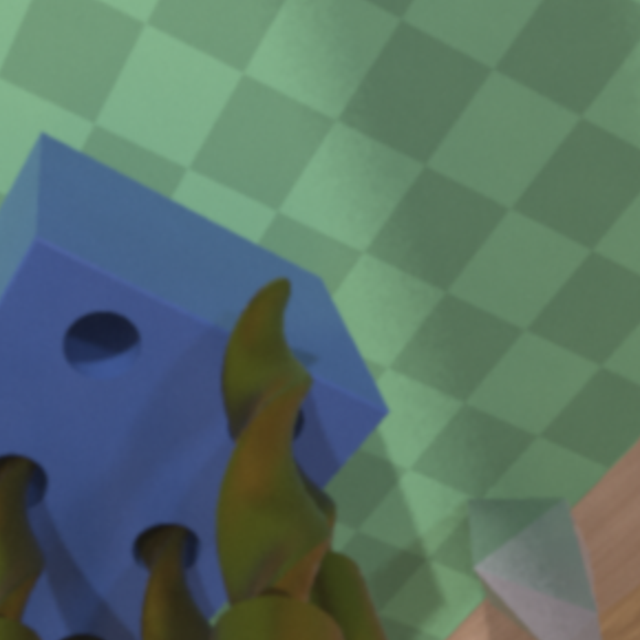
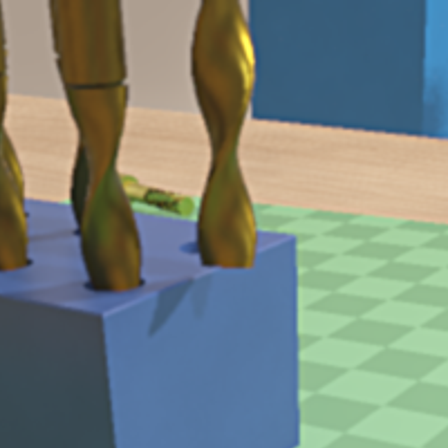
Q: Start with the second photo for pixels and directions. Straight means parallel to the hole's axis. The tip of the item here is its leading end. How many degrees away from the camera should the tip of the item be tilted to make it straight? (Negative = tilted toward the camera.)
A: 9°

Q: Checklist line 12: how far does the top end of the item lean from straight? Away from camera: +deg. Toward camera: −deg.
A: 9°

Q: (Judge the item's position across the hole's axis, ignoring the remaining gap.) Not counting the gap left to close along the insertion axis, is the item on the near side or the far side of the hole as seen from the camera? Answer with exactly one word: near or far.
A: near

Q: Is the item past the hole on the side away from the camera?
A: No

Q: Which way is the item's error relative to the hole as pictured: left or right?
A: Right
